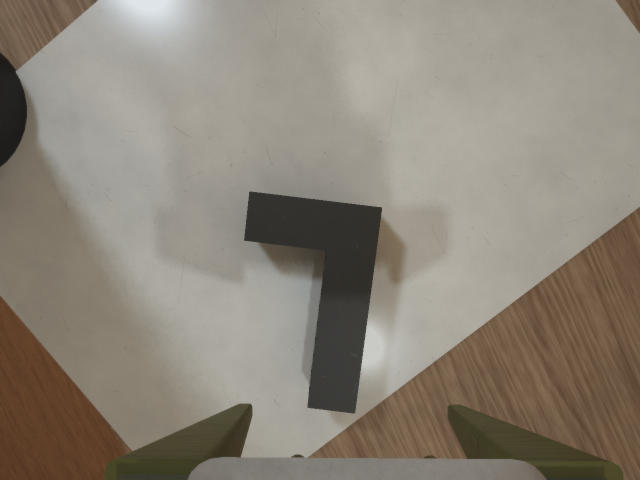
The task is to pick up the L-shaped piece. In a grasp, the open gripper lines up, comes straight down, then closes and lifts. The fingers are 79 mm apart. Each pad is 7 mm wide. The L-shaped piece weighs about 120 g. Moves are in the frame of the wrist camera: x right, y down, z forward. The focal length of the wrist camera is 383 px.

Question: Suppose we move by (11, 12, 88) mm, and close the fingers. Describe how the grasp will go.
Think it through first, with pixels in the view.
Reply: Open fingertips: (293, 368) and (418, 369)
Their height above the table: 5 mm
Way in: clear.
The fingers overlap it by 25 mm from their tips.
Width at the pads: 27 mm
Once gripped, the pads press on it head-on.
Weight: about 120 g
Center of mass: (328, 280), 59 mm horizontally from the middle of where it's gripped
The pads can hold that.
Answer: It's held firmly, and lifts cleanly.

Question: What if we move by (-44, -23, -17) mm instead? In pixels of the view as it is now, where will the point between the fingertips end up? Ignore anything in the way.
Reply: (230, 367)

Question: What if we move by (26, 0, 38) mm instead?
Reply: (394, 377)
